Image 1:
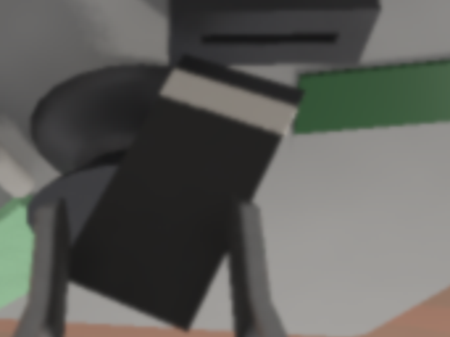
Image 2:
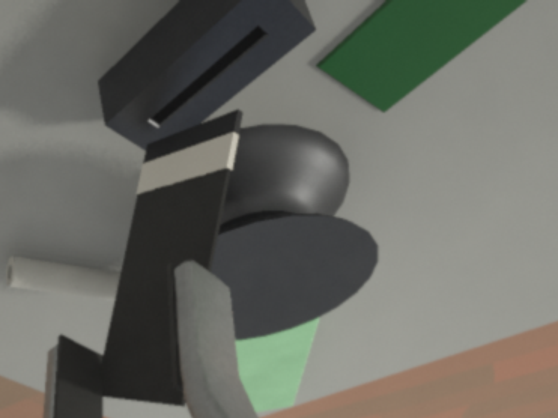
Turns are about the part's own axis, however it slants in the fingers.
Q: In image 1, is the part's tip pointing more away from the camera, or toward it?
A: Away
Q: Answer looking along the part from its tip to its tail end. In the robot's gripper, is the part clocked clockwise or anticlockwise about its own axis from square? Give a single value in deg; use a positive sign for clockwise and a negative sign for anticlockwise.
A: 5.3
